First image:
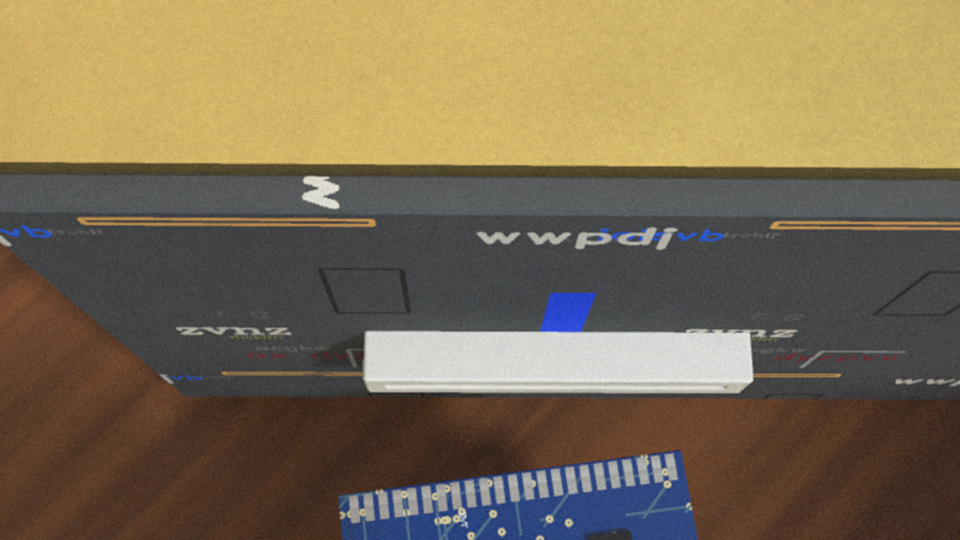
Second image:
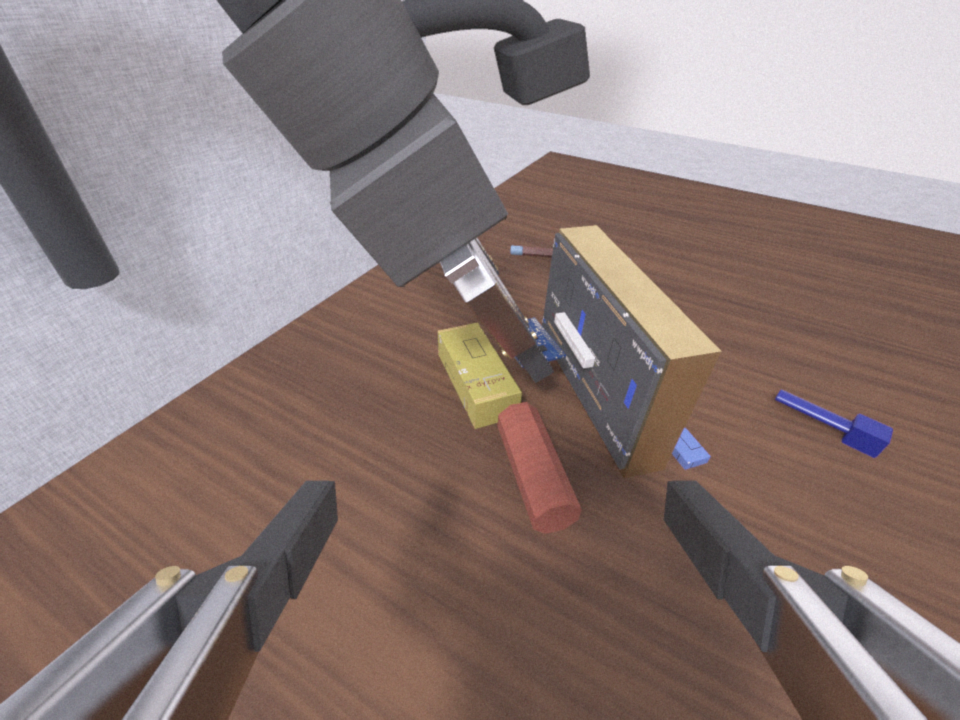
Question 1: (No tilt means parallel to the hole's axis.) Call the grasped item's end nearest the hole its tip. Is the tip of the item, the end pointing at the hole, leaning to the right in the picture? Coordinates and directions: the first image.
No
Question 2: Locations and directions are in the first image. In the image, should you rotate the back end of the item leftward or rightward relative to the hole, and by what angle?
Leftward, 8°
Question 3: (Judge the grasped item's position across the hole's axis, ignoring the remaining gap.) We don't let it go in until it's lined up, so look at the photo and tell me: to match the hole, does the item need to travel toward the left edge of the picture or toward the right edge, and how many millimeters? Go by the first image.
Toward the right edge, 6.6 mm
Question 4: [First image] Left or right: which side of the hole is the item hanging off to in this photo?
left
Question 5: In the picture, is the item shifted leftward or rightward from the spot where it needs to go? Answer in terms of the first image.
It's shifted leftward.
